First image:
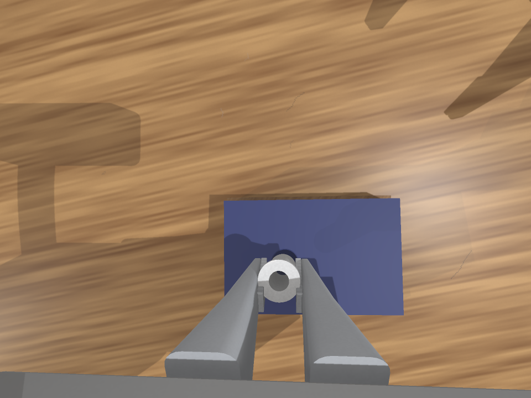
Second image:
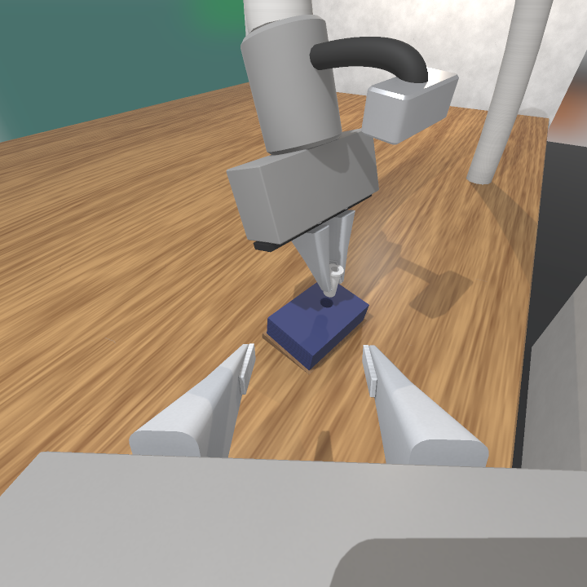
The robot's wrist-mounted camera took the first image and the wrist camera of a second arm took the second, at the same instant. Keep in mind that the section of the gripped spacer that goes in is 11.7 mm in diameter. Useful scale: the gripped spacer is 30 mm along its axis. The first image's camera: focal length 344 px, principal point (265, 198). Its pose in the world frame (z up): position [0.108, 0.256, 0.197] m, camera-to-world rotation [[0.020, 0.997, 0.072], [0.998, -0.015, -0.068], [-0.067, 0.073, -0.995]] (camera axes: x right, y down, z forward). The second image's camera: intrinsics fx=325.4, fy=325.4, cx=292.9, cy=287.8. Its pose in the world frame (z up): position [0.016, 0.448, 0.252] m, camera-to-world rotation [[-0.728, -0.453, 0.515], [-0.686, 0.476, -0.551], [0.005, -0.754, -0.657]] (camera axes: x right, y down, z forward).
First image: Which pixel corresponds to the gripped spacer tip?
(282, 266)
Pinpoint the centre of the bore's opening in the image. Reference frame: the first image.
(284, 262)
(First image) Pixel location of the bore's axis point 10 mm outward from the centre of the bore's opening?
(284, 265)
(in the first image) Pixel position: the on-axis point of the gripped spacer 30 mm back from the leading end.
(278, 281)
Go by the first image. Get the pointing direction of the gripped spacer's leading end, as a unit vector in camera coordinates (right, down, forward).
[0.10, 0.02, 0.99]
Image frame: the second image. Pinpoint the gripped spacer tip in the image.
(329, 292)
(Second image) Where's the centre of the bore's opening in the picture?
(326, 302)
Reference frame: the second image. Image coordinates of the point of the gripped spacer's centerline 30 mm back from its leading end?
(335, 269)
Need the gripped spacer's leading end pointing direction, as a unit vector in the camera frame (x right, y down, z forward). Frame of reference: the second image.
[-0.09, 0.72, 0.68]
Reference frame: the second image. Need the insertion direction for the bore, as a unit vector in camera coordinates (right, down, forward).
[-0.10, 0.69, 0.72]
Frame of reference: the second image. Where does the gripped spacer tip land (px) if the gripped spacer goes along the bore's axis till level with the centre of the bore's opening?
(327, 302)
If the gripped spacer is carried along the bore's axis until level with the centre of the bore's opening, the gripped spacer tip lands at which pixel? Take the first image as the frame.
(283, 262)
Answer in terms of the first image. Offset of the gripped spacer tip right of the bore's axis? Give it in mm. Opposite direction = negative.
-0.7
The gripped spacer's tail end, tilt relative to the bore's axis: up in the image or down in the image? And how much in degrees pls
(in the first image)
down, 1.8°
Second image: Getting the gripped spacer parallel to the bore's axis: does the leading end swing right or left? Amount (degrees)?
left, 0.7°
